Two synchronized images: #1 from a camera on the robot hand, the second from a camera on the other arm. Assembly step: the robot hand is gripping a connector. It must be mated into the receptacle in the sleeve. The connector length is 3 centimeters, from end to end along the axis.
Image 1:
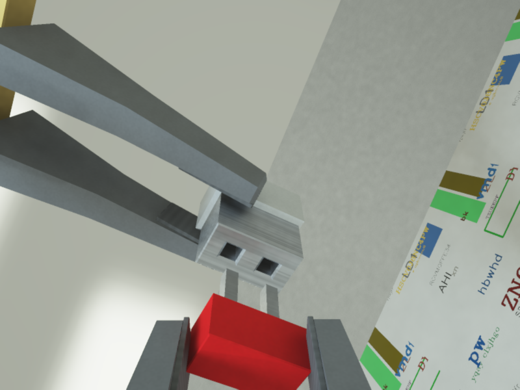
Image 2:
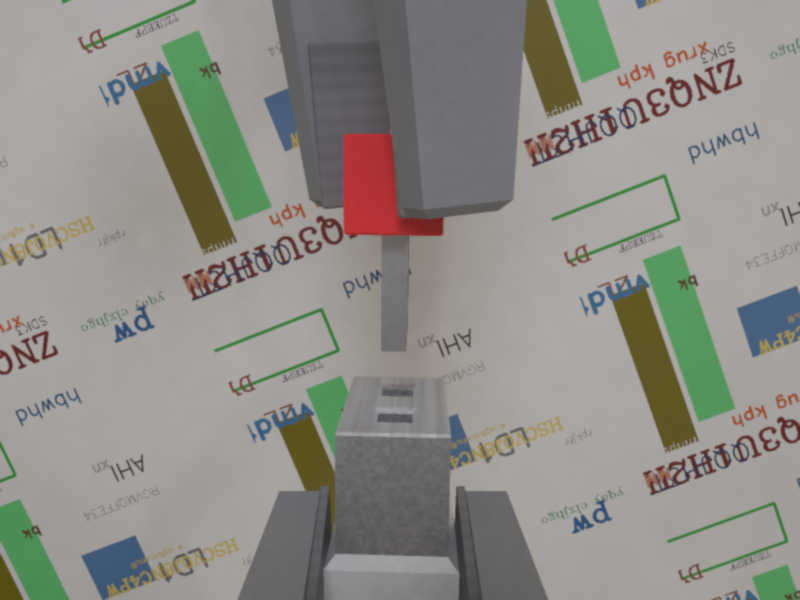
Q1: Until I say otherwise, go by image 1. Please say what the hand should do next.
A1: It's lined up and straight, so push it straight in.

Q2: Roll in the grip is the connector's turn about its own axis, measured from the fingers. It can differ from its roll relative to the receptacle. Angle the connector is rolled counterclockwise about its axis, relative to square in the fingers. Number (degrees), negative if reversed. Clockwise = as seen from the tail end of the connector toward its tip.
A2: -27
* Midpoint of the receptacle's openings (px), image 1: [249, 261]
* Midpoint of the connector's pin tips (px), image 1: [249, 282]
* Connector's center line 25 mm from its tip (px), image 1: [248, 355]
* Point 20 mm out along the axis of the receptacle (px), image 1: [248, 309]
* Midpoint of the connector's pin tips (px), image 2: [395, 338]
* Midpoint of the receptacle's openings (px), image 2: [396, 401]
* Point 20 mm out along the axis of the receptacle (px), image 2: [397, 273]
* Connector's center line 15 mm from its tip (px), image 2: [396, 240]
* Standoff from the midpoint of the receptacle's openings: 9.9 mm
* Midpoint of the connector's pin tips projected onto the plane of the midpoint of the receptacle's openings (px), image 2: [394, 401]
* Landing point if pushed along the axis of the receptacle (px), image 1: [249, 260]
